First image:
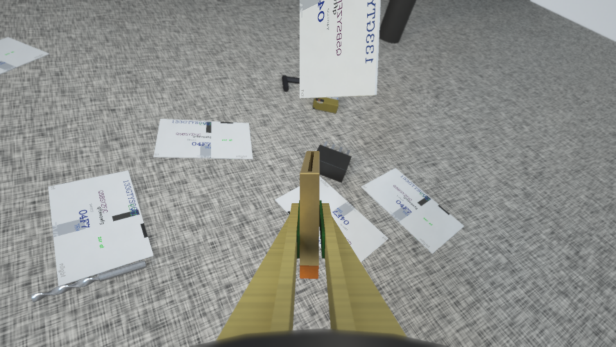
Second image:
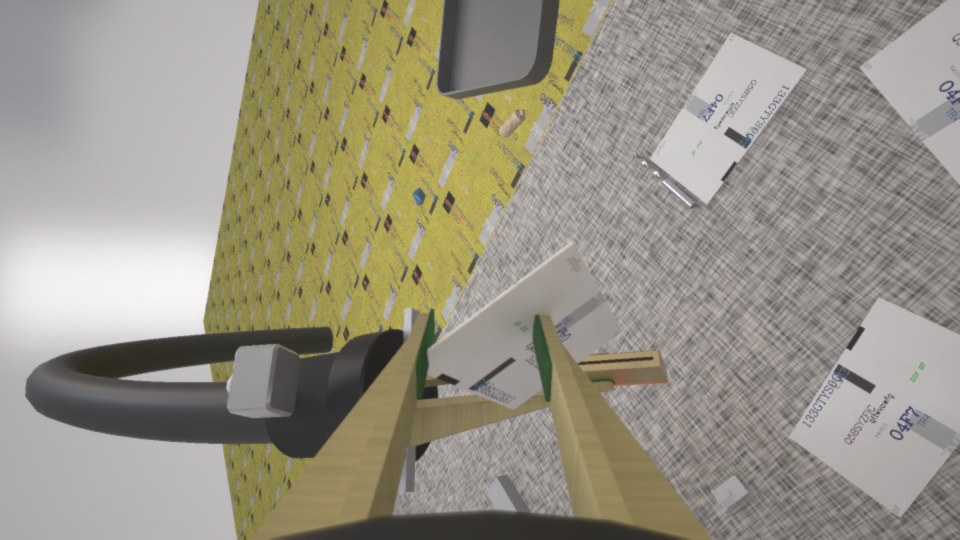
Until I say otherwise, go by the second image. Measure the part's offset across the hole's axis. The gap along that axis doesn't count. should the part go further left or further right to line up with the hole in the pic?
further right
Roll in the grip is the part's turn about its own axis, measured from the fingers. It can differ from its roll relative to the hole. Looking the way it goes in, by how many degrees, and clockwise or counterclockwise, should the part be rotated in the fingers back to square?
It should be rotated 32° clockwise back to square.
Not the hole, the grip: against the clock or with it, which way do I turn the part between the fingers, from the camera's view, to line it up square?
with
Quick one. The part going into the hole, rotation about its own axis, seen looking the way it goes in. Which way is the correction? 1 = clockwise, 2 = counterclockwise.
1
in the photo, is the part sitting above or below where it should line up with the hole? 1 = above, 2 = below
2
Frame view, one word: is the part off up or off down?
down
